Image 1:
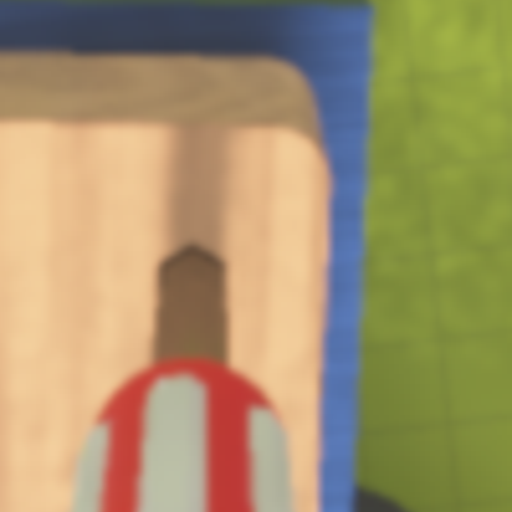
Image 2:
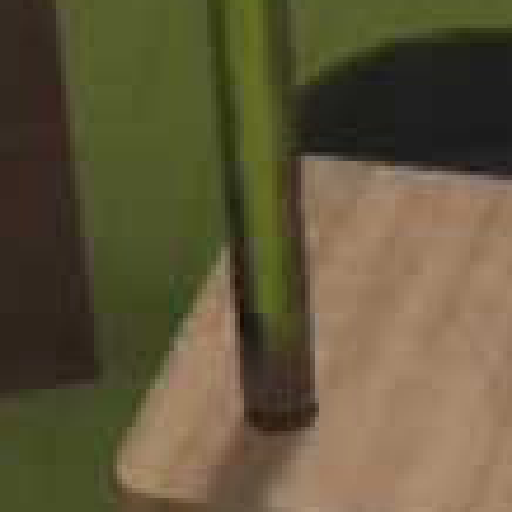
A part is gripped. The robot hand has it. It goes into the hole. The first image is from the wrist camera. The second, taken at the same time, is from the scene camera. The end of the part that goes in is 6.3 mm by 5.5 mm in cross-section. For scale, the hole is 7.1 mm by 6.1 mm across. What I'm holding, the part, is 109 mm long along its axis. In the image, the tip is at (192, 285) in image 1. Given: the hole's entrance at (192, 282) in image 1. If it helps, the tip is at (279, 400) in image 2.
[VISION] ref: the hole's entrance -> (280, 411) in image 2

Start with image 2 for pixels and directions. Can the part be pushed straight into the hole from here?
Yes. It's lined up and straight, so guide it straight in.
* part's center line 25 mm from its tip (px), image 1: (190, 367)
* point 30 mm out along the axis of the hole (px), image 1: (191, 381)
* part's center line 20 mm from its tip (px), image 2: (261, 180)
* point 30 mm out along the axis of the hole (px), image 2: (252, 76)
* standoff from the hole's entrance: 1 mm
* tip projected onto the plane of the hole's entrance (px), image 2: (280, 411)
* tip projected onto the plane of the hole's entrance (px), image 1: (192, 282)
